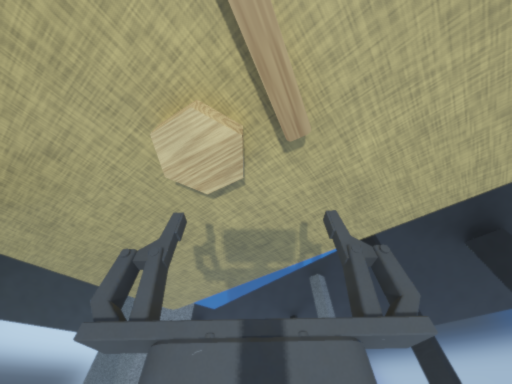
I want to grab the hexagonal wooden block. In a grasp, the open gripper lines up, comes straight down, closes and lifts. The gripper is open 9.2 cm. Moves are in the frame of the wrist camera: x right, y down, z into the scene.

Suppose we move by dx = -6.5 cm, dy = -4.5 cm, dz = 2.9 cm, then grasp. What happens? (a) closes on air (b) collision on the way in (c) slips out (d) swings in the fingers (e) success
b

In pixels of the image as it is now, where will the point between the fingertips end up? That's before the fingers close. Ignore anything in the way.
[175, 156]

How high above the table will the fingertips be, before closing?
1.2 cm

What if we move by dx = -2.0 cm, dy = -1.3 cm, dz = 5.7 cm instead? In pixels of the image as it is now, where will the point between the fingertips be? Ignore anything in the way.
[234, 195]

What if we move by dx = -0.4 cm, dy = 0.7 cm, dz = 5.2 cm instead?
[250, 216]
